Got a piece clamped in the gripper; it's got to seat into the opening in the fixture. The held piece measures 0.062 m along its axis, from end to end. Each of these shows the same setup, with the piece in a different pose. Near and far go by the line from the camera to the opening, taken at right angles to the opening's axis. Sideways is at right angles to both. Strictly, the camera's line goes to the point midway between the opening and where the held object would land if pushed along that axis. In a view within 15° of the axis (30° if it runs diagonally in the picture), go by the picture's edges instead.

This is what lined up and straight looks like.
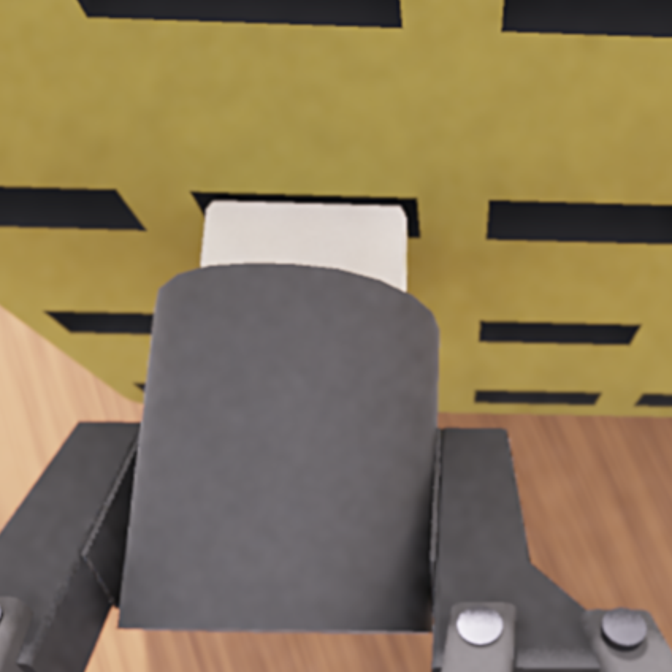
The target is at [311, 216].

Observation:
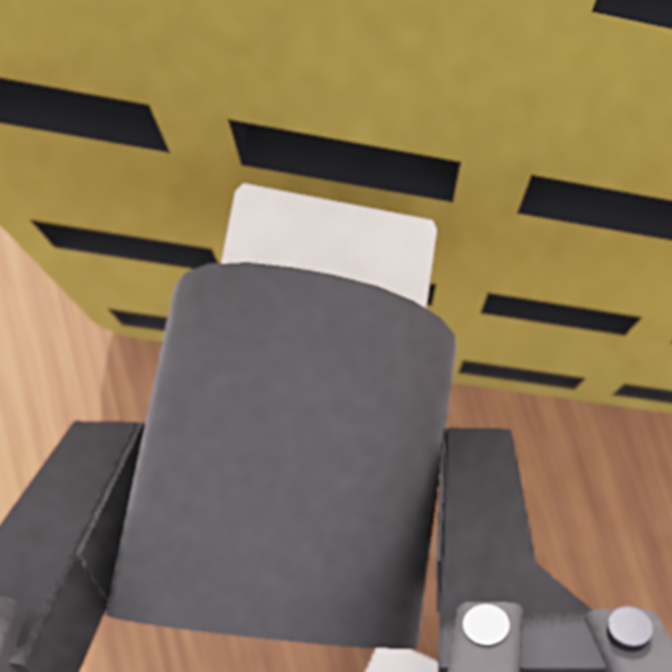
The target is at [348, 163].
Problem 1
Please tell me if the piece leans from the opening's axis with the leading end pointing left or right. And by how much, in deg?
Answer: right, 1°

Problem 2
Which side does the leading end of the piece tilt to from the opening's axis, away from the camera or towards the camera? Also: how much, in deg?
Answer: 0°

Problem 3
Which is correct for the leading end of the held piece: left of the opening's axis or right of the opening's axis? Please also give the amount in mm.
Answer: left, 0.1 mm

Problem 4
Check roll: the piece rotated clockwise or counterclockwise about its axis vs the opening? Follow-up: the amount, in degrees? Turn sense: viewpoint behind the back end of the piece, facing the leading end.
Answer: 0°

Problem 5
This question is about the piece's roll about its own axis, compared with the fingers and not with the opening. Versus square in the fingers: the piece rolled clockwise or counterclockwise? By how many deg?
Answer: clockwise, 7°
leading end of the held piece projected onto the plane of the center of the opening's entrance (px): [346, 172]

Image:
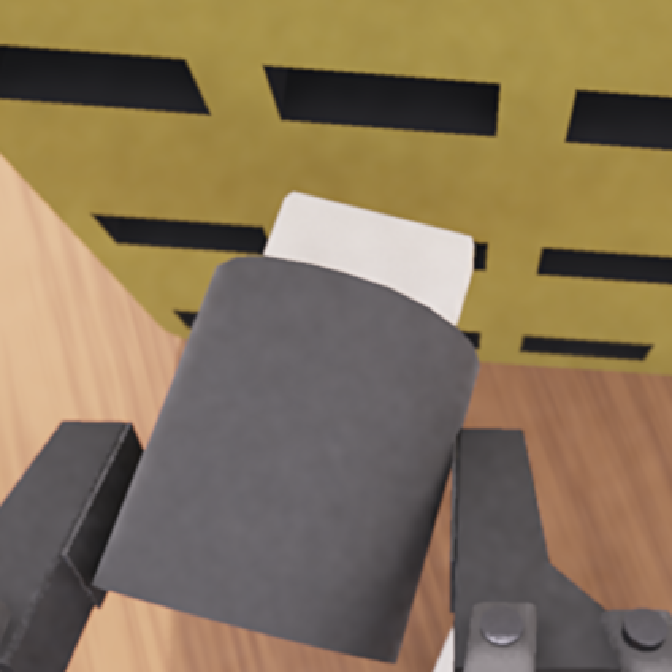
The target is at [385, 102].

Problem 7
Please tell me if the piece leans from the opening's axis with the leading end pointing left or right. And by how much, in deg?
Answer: right, 11°

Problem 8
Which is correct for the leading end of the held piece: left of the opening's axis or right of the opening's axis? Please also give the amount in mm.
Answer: right, 1.7 mm

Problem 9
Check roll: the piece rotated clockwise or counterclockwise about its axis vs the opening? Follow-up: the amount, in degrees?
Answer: 0°

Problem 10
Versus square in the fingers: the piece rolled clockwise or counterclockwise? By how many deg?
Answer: 0°
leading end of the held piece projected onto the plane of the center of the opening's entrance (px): [392, 146]

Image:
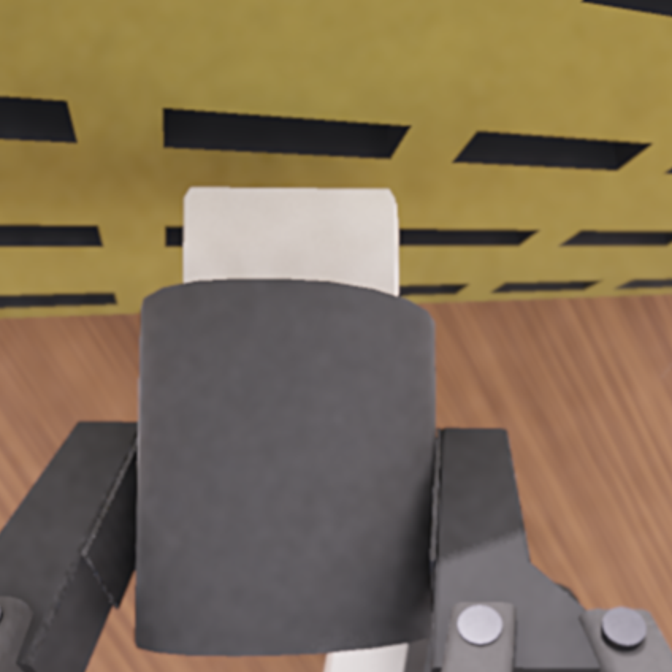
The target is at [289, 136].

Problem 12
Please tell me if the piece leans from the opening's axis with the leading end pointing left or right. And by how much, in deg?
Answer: right, 8°

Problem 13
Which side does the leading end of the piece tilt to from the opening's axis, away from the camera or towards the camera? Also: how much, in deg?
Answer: away, 4°

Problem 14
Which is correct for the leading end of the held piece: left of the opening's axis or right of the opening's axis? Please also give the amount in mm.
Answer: left, 0.5 mm

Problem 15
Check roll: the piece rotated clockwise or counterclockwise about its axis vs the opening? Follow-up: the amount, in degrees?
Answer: counterclockwise, 21°

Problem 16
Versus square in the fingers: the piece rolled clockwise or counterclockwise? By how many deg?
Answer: clockwise, 1°
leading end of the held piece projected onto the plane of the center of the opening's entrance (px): [287, 144]

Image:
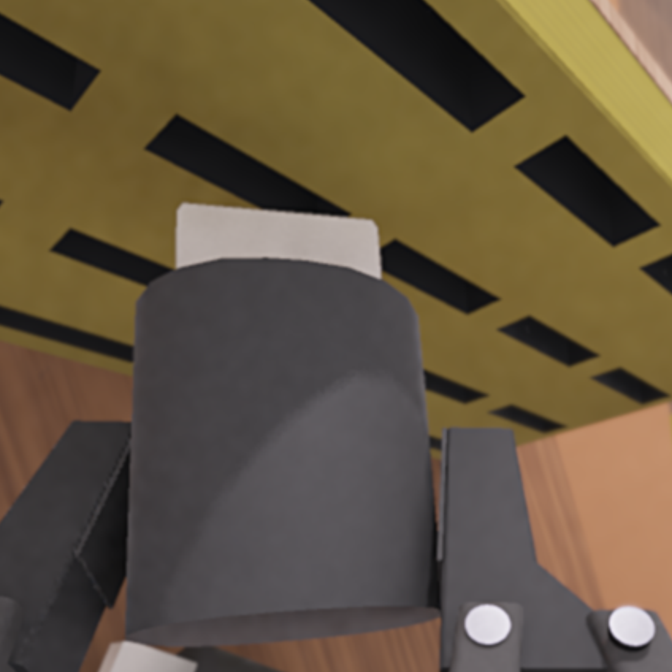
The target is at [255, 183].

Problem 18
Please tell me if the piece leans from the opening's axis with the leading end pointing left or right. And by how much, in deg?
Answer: left, 3°

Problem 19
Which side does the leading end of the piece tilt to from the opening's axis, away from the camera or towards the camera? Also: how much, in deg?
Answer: away, 3°

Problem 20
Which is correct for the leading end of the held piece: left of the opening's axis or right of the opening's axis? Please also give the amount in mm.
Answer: right, 4.0 mm

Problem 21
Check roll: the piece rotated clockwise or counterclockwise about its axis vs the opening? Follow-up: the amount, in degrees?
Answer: counterclockwise, 33°

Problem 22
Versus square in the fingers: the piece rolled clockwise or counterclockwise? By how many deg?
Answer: clockwise, 14°
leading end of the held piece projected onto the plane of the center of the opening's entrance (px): [282, 156]

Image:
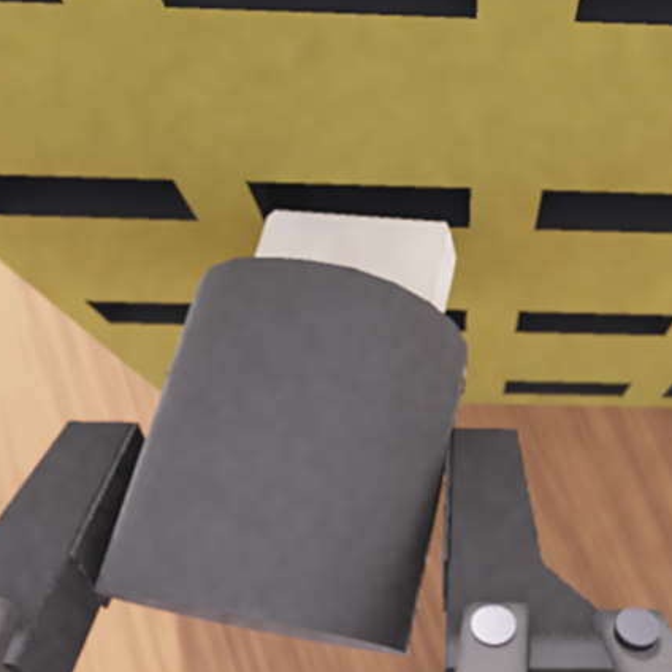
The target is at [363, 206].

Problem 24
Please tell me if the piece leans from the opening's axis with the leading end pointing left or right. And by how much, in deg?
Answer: right, 10°

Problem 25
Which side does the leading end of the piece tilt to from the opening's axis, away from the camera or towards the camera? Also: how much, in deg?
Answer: away, 3°

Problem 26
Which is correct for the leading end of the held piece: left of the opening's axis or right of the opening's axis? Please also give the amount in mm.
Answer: right, 0.3 mm

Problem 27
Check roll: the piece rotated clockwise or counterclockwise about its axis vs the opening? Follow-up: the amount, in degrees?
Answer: counterclockwise, 9°

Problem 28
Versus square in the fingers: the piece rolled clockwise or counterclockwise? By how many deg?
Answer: counterclockwise, 9°
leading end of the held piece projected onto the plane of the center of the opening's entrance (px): [365, 215]

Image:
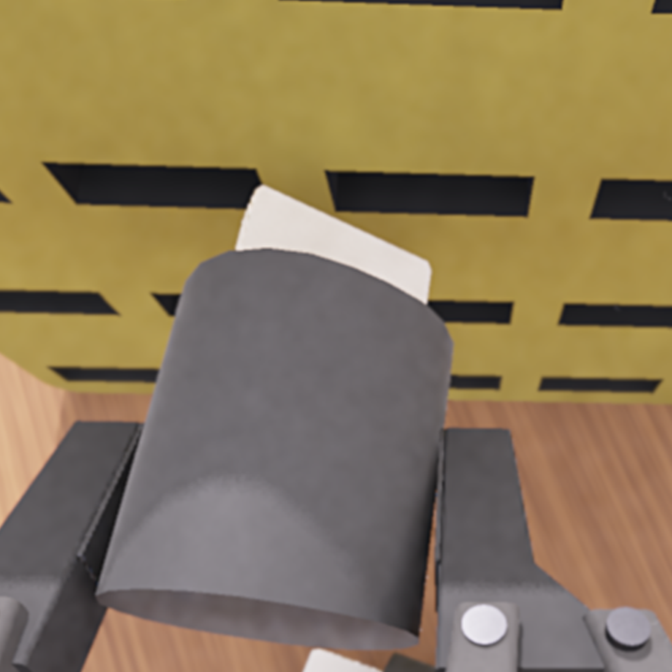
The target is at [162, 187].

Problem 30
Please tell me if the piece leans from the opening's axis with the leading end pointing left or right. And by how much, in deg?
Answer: right, 7°

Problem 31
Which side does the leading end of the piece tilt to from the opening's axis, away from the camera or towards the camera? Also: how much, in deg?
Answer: away, 5°

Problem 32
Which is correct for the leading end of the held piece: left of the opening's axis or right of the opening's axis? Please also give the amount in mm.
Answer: right, 27.7 mm

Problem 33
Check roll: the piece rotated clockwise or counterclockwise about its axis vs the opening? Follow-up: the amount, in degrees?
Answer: clockwise, 30°

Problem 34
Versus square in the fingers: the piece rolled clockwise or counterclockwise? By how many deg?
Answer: clockwise, 30°
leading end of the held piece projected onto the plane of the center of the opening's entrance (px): [345, 192]

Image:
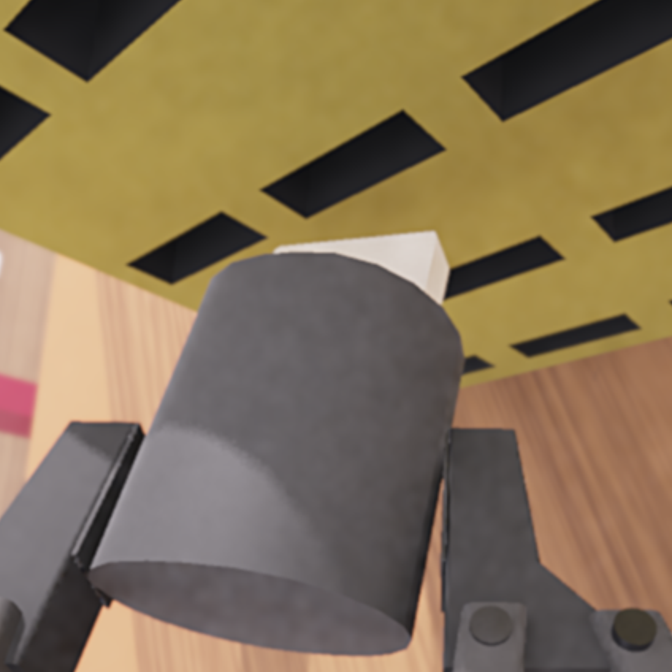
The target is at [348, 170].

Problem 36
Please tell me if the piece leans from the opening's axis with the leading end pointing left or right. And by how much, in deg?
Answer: right, 10°

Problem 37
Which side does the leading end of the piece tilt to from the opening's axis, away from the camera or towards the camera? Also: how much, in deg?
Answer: away, 13°

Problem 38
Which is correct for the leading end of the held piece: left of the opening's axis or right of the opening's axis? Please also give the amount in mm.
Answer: right, 2.8 mm

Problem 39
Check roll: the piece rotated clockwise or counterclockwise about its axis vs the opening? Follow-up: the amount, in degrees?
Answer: clockwise, 20°

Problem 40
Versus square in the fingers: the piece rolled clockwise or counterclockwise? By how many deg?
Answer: counterclockwise, 16°
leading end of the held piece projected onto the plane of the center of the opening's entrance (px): [365, 183]
